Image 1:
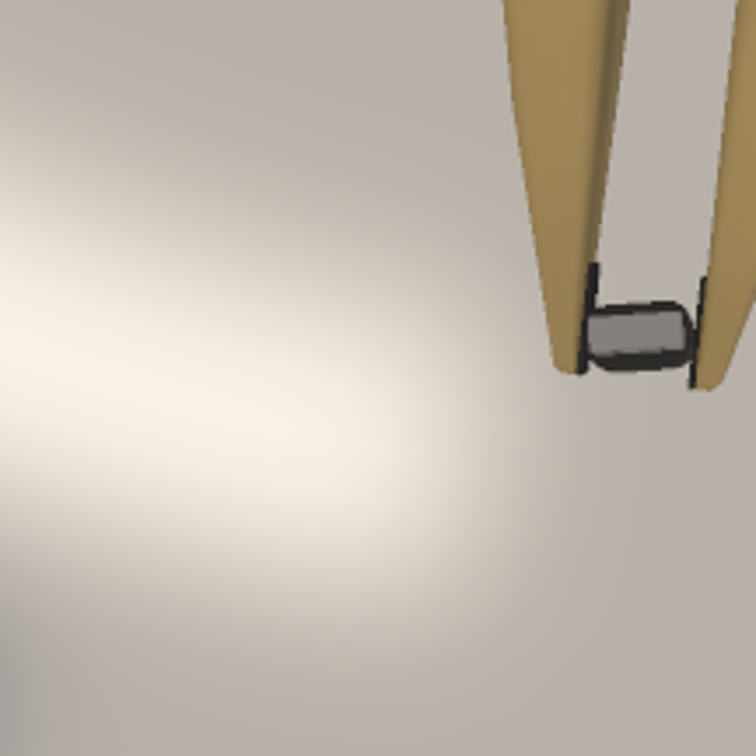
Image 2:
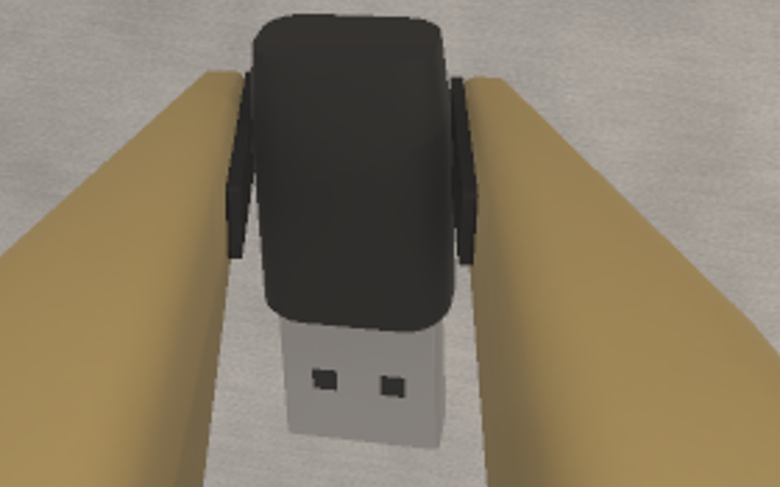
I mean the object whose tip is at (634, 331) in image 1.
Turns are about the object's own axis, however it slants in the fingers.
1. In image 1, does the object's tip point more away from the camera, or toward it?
toward

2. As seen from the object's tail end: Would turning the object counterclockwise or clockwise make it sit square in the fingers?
counterclockwise
